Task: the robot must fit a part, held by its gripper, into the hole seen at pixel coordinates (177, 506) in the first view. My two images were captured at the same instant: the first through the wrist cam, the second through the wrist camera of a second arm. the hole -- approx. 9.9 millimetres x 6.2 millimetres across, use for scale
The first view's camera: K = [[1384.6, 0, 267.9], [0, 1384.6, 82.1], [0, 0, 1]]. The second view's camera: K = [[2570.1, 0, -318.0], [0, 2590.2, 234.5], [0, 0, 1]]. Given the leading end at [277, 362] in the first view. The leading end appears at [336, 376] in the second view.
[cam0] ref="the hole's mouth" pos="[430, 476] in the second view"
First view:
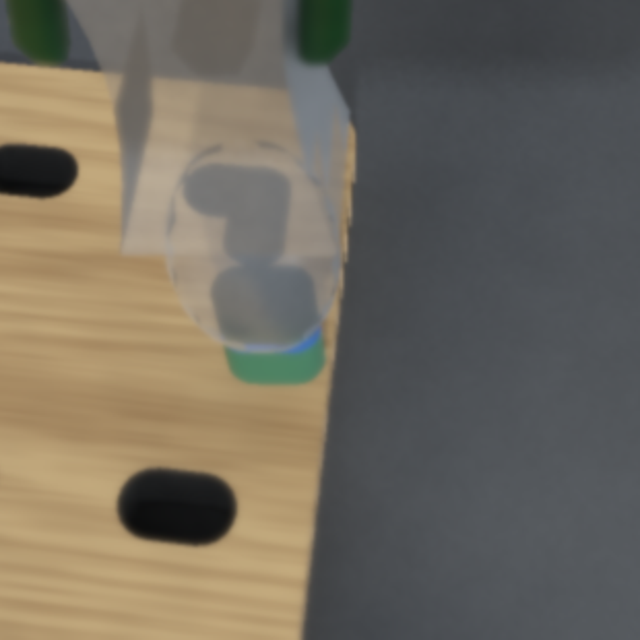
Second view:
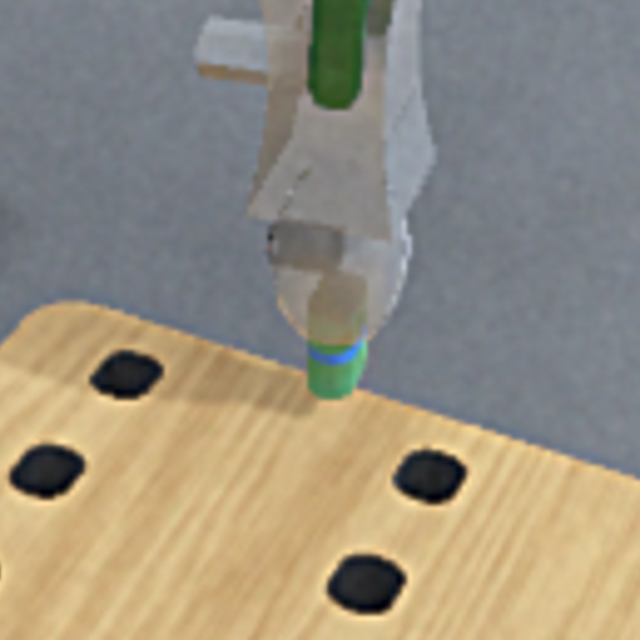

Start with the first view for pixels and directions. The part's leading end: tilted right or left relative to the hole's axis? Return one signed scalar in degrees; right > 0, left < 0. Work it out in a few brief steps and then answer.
Leading end at [277, 362]
30 mm back along its center line: [226, 121]
If it were straight, that would be at [273, 158]
The difference has a component of 42.3 px left
At about 13.78 px/mm, that's 42.3 / 13.78 = 3.1 mm
Its back end leans asin(3.1 / 30) = 6° that way, so its leading end points right
Answer: 6

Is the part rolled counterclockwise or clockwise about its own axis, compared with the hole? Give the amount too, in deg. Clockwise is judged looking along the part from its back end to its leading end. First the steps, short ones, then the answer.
Across its leading end, its midline runs from [232, 361] to [323, 362]
Matched to the hole, that would run from [232, 360] to [323, 364]
So it's rolled about 2° counterclockwise
Answer: 2° counterclockwise

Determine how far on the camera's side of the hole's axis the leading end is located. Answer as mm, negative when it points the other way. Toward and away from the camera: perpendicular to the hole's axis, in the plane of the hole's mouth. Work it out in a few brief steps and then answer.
The first view: leading end at [277, 362], hole at [177, 506]
The second view: leading end at [336, 376], hole at [430, 476]
Let g be the gap along the axis, d the offset away from the first view's camera, and s the offset to the right in the first view
s ≈ 9.7 mm
In the first view it looks 10.4 mm out along the axis: 0.4 g + 0.91 d - 0.09 s = 10.4
In the second view it looks 7.7 mm out along the axis: 0.84 g - 0.03 d + 0.54 s = 7.7
Solving: g = 3.3 mm, d = 10.9 mm
Answer: -10.9

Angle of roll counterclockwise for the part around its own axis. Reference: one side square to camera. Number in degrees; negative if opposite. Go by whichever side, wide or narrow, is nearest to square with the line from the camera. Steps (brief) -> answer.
Across its leading end, its midline runs from [232, 361] to [323, 362]
Square to the camera, that would run from [232, 372] to [322, 352]
So it's rolled about 15° clockwise
Answer: -15

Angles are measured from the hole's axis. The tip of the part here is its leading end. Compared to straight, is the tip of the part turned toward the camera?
Yes
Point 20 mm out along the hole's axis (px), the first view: [159, 395]
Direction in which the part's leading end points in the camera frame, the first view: [0.13, 0.73, 0.67]
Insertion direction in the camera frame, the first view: [0.01, 0.64, 0.77]
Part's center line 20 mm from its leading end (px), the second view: [340, 215]
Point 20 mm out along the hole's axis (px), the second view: [468, 306]
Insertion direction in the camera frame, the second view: [-0.04, 0.87, 0.50]
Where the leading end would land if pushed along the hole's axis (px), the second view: [330, 404]
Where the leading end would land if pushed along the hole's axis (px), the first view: [277, 380]

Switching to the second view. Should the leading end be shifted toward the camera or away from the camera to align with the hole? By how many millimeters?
9.3 mm toward

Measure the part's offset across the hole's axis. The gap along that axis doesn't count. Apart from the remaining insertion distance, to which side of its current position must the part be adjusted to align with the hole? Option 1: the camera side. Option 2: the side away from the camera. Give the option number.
1
